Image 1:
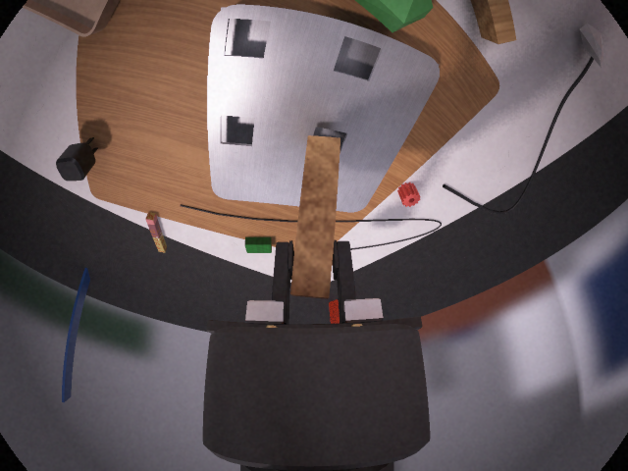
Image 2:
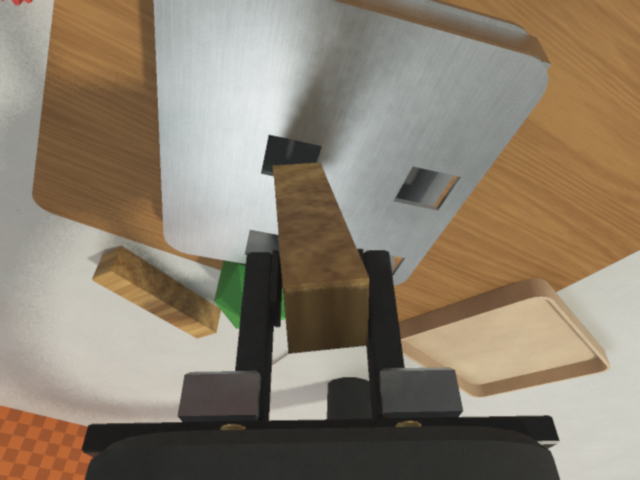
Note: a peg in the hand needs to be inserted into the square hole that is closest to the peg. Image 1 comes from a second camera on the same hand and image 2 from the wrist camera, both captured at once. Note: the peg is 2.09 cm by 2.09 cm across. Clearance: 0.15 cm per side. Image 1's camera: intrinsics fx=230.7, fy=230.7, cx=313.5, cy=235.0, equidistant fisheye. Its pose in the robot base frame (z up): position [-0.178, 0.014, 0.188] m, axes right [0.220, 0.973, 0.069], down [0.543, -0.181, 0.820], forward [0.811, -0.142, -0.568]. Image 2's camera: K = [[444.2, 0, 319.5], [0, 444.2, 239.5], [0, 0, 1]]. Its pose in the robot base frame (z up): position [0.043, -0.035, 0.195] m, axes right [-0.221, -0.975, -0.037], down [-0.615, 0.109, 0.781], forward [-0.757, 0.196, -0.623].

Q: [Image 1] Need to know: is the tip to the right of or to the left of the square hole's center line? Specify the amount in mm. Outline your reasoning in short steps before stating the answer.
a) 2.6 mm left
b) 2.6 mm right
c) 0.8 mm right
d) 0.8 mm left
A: Tip at [323, 144], square hole at [327, 143]
Gap along the axis ≈ 10.3 mm
Pushed straight in, it lands at [322, 136]
Its miss has a component of 3.6 px to the left
Scale that way ≈ 1.39 px/mm
Offset = 3.6 / 1.39 = 2.6 mm
=> a
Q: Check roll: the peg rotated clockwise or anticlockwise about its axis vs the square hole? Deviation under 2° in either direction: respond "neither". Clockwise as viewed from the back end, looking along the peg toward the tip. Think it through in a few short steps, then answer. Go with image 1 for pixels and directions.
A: Across its tip, its midline runs from [309, 143] to [338, 145]
Matched to the square hole, that would run from [310, 141] to [337, 147]
So it's rolled about 15° anticlockwise
=> anticlockwise
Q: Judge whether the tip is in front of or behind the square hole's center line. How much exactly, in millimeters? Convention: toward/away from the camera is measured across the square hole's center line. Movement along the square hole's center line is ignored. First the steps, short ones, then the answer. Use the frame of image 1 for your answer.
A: Image 1: tip at [323, 144], square hole at [327, 143]
Image 2: tip at [297, 186], square hole at [290, 160]
Let g be the gap along the axis, d the offset away from image 1's camera, and s the offset to the right in image 1
s ≈ -2.6 mm
In image 1 it looks 0.1 mm out along the axis: 0.55 g + 0.84 d + 0.01 s = 0.1
In image 2 it looks 10.8 mm out along the axis: 0.66 g - 0.7 d + 0.25 s = 10.8
Solving: g = 10.3 mm, d = -6.6 mm
=> in front, 6.6 mm
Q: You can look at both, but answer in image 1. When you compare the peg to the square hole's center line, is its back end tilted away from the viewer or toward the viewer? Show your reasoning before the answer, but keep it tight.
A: If it were straight, the peg would be seen about 33° from end-on
It's seen about 57° from end-on
Its back end leans 57 - 33 = 24° away from the viewer, so its tip points toward the viewer
=> away
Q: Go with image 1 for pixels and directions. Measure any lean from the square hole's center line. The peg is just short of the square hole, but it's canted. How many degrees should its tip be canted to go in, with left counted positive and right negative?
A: +14°
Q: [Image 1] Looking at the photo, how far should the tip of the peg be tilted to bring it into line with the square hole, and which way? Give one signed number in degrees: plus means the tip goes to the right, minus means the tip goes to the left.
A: -14°
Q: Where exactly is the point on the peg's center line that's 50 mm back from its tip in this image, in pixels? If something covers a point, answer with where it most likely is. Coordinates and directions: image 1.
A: [317, 214]
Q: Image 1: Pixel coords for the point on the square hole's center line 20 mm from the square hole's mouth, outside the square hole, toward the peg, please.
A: [330, 159]
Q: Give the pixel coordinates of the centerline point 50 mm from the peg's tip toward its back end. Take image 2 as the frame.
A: [308, 234]
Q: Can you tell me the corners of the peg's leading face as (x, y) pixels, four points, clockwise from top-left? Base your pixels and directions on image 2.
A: [274, 166], [318, 163], [320, 204], [277, 207]
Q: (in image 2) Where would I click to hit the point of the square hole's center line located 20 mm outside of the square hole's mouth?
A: [286, 192]
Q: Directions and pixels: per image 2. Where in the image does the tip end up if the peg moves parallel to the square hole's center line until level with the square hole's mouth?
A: [299, 170]
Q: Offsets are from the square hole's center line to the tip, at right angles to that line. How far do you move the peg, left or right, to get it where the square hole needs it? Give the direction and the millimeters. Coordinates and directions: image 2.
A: 4.6 mm left
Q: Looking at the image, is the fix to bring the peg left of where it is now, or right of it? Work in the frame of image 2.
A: The fix is to bring it left.
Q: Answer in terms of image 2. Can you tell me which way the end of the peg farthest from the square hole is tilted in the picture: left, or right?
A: Right
